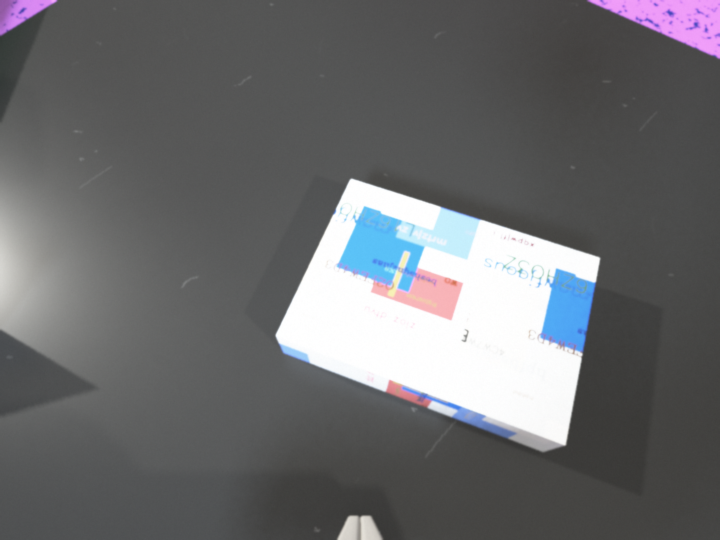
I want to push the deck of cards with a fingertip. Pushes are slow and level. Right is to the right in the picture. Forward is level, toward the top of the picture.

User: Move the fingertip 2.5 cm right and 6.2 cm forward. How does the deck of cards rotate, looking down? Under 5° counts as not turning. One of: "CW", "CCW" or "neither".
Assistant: neither

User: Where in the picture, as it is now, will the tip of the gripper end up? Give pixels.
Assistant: (436, 316)

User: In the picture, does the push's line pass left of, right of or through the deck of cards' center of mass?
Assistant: Through it

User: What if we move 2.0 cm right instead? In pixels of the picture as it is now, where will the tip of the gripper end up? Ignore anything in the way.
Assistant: (436, 535)

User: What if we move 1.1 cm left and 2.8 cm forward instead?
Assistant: (320, 423)
